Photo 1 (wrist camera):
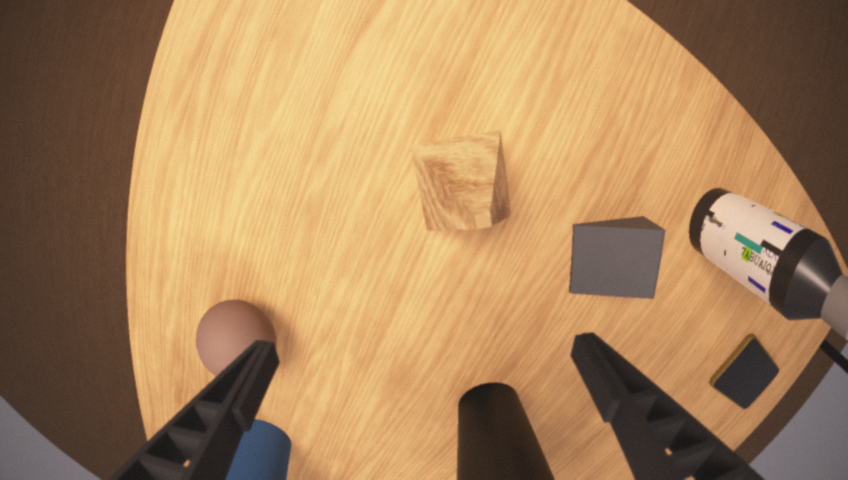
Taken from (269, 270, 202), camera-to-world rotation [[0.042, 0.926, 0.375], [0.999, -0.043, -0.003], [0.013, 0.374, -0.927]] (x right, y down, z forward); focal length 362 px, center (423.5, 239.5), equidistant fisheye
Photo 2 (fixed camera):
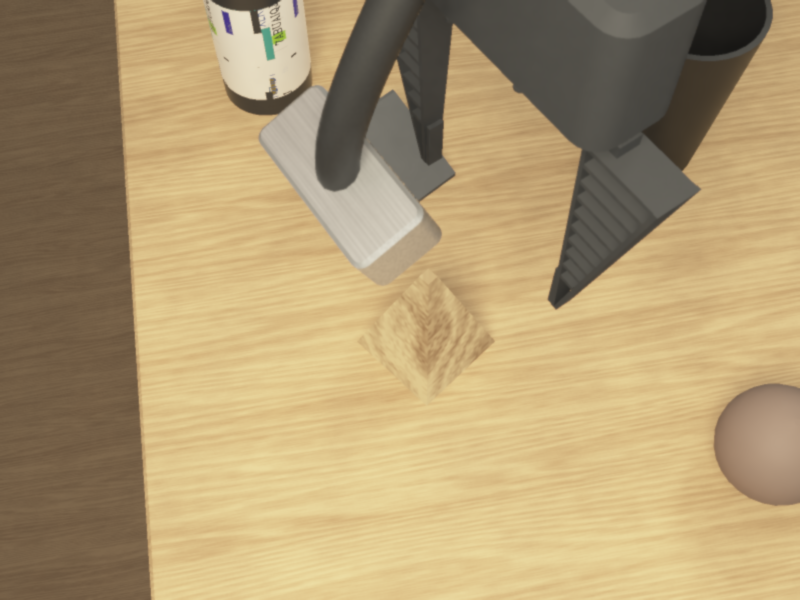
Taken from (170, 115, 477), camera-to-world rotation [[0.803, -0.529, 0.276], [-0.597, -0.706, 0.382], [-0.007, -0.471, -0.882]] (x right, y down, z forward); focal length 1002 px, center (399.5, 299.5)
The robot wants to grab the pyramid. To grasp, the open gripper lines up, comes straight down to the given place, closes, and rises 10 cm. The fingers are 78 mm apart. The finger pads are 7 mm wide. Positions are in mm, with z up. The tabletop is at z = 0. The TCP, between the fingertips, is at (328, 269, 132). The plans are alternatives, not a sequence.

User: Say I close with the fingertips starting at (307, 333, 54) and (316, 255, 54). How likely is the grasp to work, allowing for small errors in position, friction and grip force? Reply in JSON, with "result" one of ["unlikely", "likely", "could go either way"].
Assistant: {"result": "likely"}

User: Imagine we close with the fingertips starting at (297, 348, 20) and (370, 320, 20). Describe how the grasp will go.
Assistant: The fingers miss it, and close on air.

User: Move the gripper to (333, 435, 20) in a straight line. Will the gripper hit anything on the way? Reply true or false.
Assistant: true

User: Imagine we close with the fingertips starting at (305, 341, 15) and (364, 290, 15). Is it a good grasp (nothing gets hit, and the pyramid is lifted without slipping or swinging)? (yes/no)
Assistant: no

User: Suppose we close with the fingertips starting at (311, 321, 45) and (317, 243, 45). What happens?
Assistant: It's held firmly, and lifts cleanly.

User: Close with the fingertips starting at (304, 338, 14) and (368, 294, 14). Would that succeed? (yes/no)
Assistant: no

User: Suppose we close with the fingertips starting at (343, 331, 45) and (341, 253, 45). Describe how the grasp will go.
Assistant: The fingers miss it, and close on air.

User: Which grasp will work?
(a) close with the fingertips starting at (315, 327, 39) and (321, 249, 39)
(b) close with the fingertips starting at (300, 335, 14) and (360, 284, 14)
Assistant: (a)

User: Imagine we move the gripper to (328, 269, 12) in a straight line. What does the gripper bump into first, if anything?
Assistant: The pyramid

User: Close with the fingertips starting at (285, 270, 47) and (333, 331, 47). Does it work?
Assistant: No
